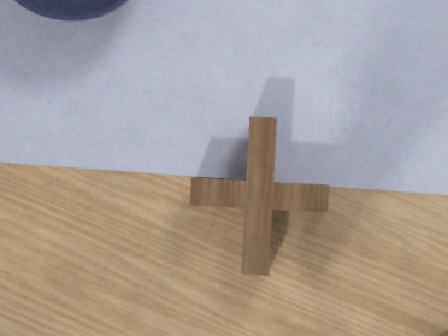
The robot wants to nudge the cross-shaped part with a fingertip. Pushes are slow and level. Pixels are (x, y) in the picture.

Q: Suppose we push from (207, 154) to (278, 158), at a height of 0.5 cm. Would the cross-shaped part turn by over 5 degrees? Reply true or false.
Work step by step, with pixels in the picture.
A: In the picture, it goes mostly right.
The center of mass is at (259, 194).
The push's line passes above the center of mass.
Pushing right, above the center of mass, turns it clockwise.
Answer: true
